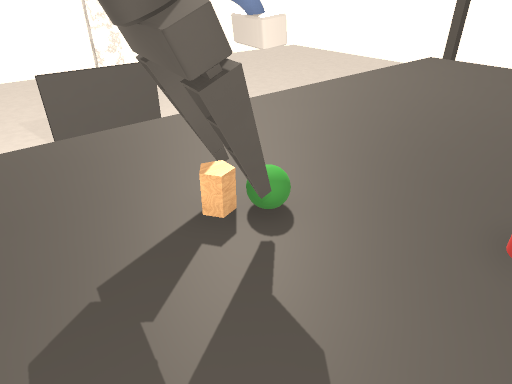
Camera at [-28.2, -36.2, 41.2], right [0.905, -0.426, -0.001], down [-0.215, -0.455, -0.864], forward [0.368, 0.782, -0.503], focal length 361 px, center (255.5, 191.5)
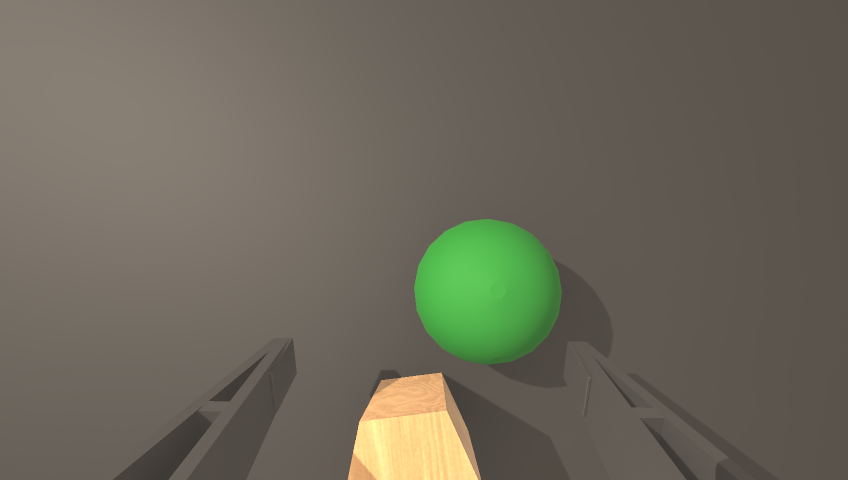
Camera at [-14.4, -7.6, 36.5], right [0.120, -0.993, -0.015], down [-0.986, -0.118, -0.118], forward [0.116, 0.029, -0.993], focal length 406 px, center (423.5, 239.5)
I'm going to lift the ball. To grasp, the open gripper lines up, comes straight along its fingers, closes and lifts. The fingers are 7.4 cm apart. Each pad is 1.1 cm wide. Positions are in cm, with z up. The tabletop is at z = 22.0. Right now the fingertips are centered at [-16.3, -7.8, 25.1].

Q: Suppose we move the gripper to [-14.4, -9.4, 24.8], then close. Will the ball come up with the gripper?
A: Yes.
